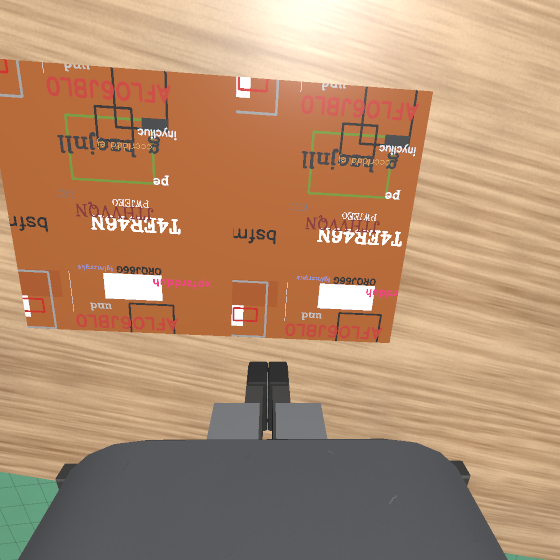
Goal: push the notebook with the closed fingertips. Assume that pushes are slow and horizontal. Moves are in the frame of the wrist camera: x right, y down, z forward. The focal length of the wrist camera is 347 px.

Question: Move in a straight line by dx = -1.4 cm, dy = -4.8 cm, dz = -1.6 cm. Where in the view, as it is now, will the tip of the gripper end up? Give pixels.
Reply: (232, 278)

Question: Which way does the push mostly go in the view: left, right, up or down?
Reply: up

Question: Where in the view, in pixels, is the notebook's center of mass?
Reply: (215, 217)

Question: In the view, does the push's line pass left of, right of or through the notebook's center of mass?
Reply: Through it

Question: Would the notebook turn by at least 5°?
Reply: No

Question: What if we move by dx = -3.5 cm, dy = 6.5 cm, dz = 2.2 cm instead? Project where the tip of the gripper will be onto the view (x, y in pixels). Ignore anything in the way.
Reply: (201, 499)

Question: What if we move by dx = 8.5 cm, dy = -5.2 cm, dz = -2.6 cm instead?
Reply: (491, 267)
